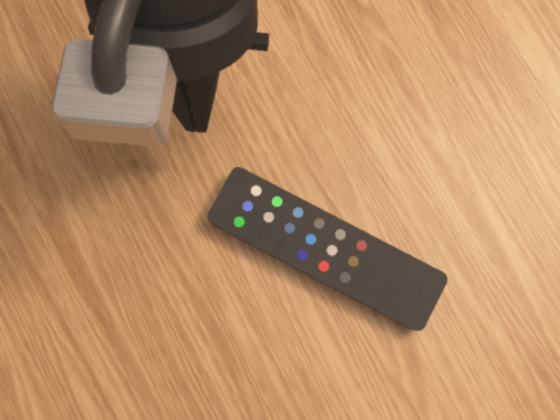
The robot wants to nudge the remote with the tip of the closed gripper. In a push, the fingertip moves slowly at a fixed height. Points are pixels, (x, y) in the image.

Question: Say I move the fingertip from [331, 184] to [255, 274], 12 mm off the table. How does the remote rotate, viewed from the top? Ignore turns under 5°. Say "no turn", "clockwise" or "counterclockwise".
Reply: counterclockwise
